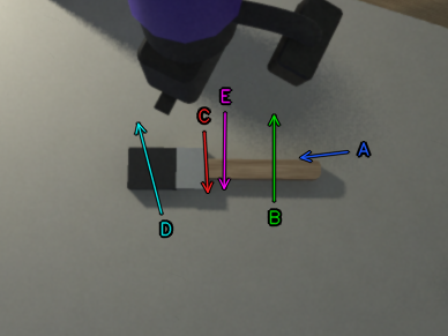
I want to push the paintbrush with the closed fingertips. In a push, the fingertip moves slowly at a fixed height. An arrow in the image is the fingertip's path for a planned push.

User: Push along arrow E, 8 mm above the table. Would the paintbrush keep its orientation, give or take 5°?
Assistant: No.

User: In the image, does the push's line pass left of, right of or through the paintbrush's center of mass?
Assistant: Right of it

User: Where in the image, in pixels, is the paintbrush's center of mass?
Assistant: [208, 169]

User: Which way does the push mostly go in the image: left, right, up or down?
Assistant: down

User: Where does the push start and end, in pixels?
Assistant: From [225, 112] to [224, 188]
